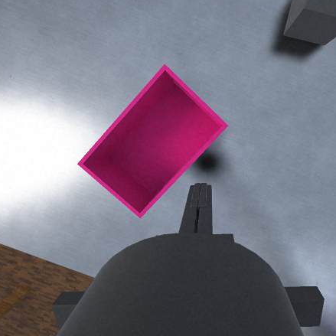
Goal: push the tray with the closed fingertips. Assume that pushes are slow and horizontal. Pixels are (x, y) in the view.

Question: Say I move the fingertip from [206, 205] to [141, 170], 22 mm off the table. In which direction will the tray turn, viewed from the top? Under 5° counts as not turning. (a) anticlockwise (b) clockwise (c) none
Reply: b
